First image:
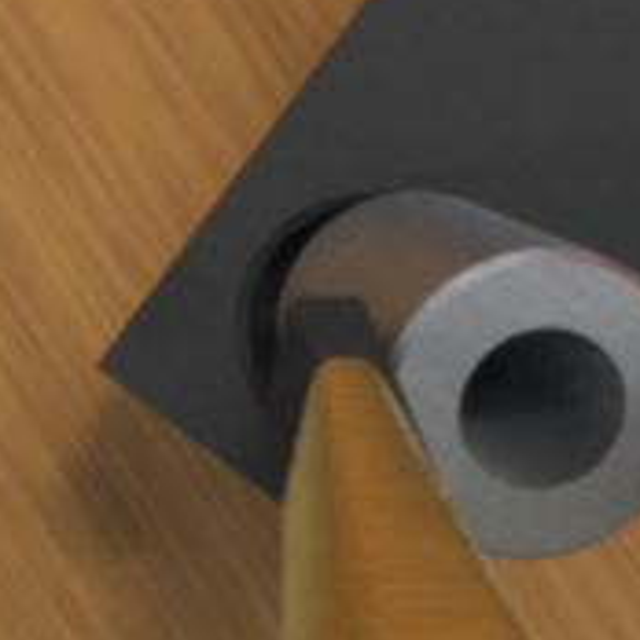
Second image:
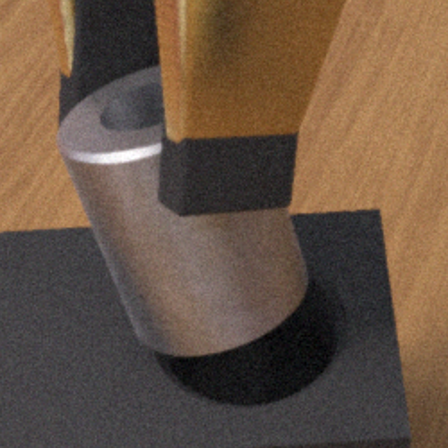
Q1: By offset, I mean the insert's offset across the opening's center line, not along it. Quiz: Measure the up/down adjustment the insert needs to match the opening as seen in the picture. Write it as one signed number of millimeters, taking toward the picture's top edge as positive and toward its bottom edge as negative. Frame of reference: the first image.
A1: -2.2 mm

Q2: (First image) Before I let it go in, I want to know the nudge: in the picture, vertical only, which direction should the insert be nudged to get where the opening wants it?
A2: Down

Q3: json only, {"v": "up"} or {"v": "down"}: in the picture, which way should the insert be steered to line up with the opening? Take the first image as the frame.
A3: {"v": "down"}

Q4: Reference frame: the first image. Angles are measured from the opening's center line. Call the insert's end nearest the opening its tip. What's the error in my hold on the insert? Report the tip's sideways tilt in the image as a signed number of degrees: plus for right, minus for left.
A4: -22°

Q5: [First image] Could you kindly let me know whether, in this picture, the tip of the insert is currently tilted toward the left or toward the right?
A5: The tip is tilted toward the left.

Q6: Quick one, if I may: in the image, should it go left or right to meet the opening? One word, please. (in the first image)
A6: left

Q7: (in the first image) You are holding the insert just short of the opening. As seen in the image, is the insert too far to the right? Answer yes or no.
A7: Yes
